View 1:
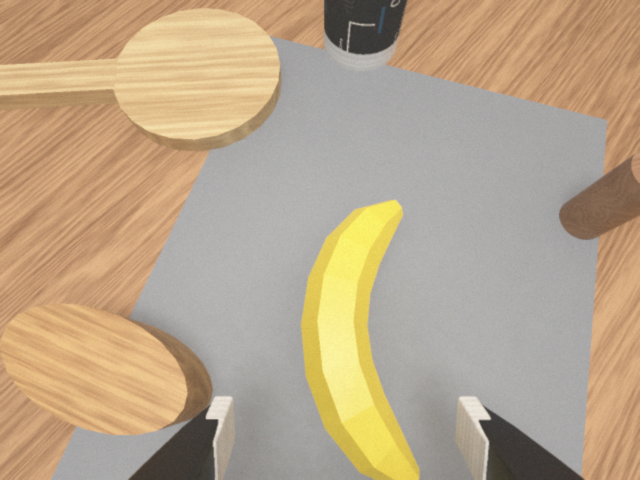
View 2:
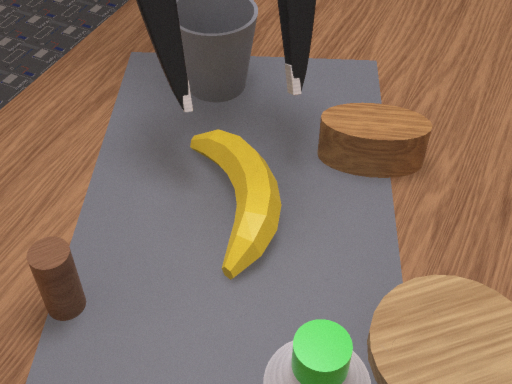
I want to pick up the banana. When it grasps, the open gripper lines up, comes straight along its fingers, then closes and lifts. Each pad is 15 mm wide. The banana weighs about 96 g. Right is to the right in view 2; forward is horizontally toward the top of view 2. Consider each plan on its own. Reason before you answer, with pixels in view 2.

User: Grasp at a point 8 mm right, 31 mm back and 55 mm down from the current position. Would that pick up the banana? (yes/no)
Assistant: Open fingertips: (203, 186) and (298, 169)
Their height above the table: 15 mm
Way in: clear.
The fingers overlap it by 22 mm from their tips.
Width at the pads: 35 mm
Once gripped, the pads press on it about 5° from head-on.
Weight: about 96 g
Center of mass: (244, 188)
The pads can hold that.
Answer: yes

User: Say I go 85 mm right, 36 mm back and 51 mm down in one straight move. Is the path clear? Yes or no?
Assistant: Path of the gripper's tip: (241, 101) to (346, 180)
Height above the table: 70 mm to 19 mm
After 47 mm, a finger hits the oval block at (340, 126).
Answer: No
